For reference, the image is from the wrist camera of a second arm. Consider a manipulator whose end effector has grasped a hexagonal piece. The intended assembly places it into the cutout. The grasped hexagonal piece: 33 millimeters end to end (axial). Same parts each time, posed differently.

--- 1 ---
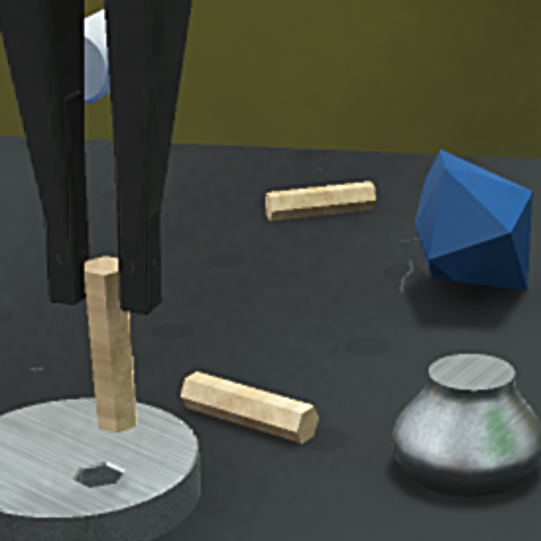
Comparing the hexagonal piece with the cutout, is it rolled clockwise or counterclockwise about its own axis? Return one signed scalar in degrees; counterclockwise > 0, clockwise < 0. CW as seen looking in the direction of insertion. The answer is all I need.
15

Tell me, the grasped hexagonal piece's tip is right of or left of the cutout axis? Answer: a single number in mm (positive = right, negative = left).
4.7

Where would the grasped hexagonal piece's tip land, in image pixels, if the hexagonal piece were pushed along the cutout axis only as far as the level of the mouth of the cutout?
(122, 473)

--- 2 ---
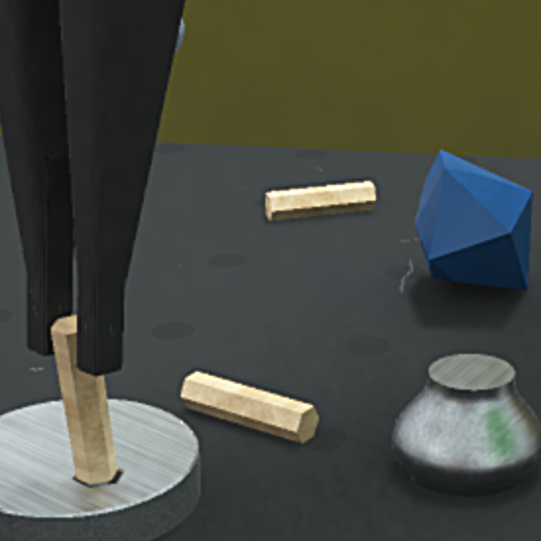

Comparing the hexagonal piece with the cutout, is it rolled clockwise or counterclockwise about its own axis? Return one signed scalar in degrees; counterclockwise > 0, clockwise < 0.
0

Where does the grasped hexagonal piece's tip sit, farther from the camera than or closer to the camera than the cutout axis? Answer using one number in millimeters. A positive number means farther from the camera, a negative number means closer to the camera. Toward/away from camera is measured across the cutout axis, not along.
-0.2

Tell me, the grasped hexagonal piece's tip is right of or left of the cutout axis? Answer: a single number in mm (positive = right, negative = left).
-0.3

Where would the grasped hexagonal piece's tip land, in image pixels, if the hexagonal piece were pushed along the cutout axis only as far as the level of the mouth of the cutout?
(97, 475)

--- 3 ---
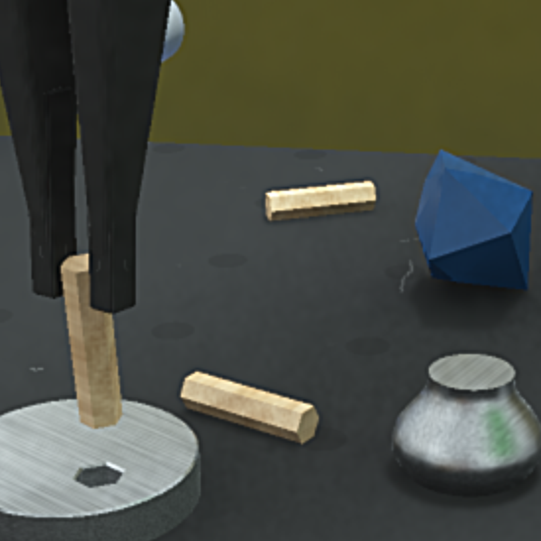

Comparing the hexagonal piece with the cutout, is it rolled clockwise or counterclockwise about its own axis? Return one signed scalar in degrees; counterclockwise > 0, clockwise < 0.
-2

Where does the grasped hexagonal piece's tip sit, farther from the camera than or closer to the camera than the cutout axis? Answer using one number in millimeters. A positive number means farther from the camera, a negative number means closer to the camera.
1.6

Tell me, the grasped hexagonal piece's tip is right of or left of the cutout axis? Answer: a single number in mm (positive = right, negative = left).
1.6

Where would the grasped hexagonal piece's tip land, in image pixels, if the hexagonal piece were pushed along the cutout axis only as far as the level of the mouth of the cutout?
(106, 470)

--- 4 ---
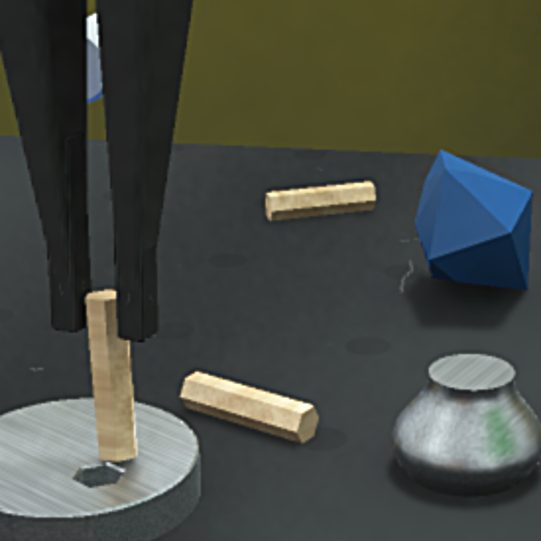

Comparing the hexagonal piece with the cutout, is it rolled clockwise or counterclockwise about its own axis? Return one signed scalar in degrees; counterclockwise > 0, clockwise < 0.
14

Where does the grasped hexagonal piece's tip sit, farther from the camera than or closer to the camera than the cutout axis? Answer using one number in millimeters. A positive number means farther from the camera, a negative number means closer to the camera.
5.3

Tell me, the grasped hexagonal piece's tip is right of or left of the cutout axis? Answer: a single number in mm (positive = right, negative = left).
4.3

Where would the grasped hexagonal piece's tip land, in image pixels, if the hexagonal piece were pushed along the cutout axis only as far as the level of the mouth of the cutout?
(118, 460)

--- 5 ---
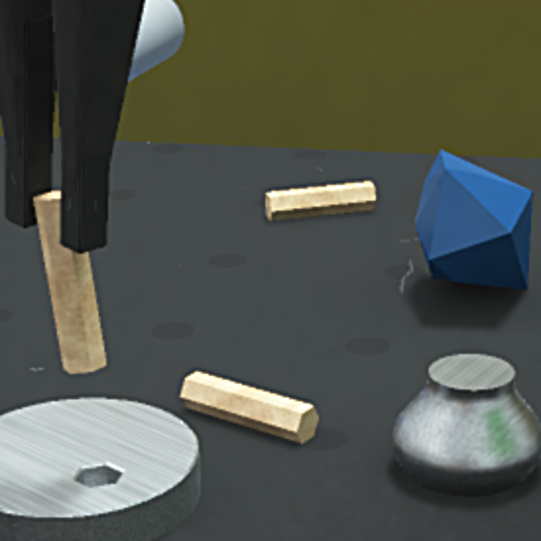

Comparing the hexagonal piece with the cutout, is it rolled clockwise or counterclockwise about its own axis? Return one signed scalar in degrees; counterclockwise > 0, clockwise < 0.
-22

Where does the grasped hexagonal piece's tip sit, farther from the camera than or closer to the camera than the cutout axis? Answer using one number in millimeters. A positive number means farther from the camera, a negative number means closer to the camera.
1.4

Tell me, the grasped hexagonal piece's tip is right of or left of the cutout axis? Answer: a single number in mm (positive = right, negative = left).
-0.5

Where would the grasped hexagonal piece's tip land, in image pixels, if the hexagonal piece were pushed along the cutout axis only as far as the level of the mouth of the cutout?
(95, 471)

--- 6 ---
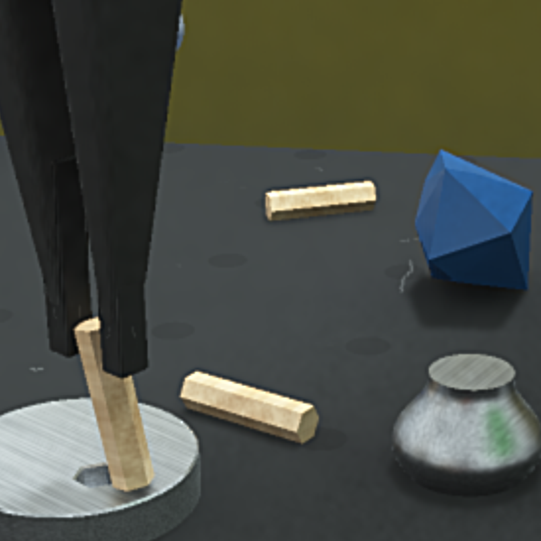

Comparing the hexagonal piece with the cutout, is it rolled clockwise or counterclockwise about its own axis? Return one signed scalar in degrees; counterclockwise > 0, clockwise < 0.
0

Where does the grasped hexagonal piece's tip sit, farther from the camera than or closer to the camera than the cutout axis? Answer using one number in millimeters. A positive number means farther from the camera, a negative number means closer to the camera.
-5.9

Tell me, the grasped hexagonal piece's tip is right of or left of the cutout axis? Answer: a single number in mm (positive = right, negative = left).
6.8

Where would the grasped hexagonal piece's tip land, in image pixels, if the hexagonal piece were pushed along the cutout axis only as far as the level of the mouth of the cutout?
(134, 485)
